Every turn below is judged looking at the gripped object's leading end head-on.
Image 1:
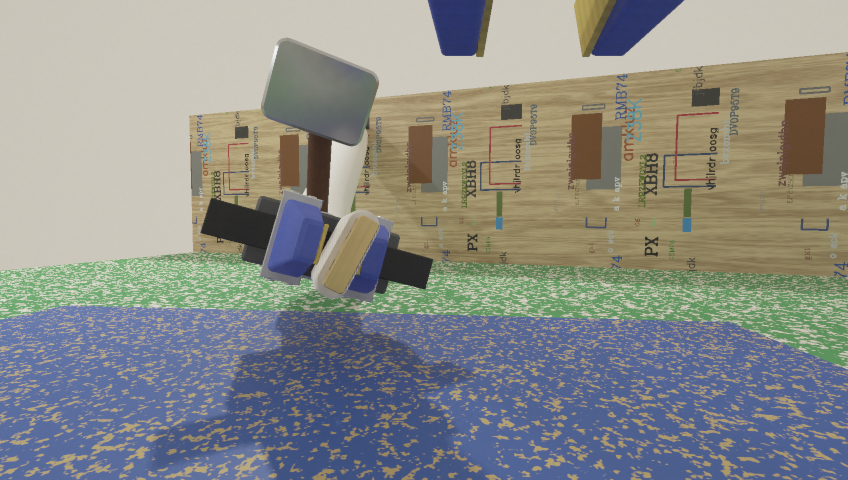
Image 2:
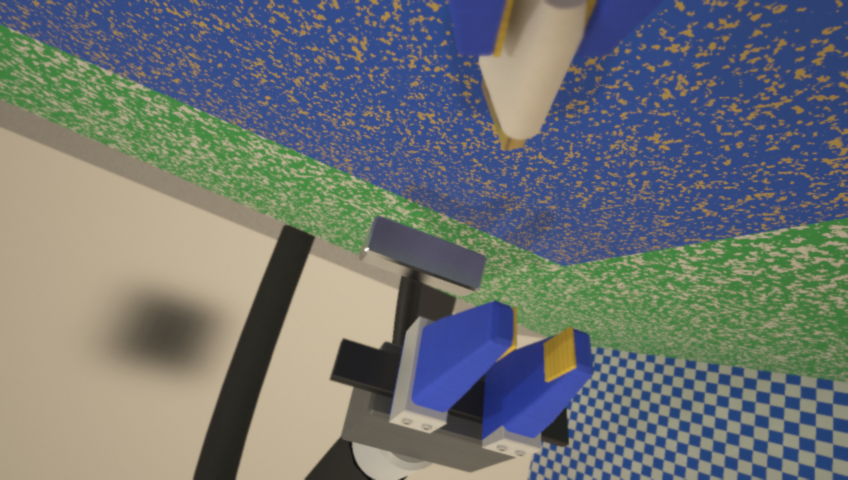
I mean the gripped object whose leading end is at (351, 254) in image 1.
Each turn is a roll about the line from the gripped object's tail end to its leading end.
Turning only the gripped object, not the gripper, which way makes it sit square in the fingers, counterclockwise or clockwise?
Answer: Counterclockwise

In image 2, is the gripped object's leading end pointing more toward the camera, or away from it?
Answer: Away
